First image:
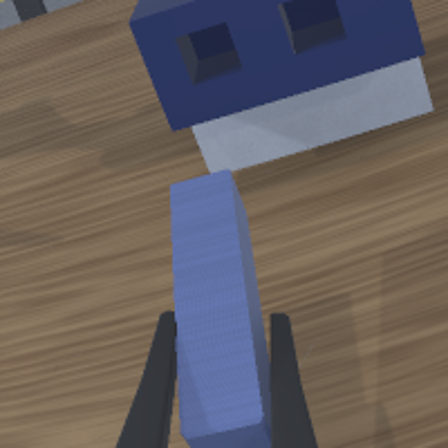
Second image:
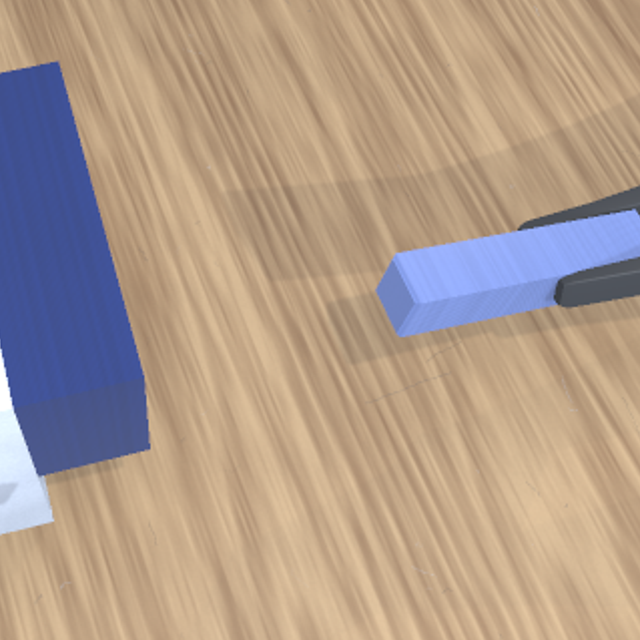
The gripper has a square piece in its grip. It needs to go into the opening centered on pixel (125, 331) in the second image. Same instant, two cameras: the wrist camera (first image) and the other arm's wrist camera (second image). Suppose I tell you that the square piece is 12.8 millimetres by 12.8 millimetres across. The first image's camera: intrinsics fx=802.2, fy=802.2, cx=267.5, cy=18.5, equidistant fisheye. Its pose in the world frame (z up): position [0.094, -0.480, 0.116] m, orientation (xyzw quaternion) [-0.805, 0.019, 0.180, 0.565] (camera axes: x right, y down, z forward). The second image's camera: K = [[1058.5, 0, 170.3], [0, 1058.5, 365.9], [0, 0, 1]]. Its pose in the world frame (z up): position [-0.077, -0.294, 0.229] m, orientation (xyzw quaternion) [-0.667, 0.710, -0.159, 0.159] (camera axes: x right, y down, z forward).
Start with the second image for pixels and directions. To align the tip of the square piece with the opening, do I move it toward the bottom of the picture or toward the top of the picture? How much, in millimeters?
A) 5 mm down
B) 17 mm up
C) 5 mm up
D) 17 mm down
C
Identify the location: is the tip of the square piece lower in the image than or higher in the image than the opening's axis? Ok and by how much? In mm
5 mm lower
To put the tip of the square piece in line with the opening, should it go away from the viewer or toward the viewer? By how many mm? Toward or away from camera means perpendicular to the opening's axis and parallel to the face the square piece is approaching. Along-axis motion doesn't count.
10 mm toward
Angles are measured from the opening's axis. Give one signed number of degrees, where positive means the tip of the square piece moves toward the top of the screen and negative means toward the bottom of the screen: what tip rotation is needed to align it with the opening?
-2
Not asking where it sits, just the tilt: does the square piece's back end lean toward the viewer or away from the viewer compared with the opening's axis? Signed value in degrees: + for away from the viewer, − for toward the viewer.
11
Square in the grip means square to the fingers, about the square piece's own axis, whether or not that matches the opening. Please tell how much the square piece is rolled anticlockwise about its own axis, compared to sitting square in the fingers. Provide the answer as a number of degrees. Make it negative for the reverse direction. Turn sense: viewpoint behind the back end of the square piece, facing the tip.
16
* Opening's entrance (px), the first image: x=209, y=54
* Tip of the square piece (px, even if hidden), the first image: x=208, y=196
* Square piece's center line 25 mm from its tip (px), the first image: x=216, y=281
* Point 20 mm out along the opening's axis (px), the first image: x=204, y=82
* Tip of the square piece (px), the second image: x=394, y=296
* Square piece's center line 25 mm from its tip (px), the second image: x=496, y=276
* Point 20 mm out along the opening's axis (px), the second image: x=224, y=308
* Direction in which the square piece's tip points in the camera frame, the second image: [-0.94, 0.19, -0.28]
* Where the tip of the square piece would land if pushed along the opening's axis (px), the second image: x=128, y=358
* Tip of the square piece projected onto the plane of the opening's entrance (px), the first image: x=220, y=90
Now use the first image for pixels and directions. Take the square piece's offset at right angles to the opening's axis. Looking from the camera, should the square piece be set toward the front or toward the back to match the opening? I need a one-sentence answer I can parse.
It should be set toward the front.
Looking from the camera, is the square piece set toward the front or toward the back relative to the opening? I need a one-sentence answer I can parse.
It is set toward the back.
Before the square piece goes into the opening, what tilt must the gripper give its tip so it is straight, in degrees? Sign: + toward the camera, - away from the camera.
-8°
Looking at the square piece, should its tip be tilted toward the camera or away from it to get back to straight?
away
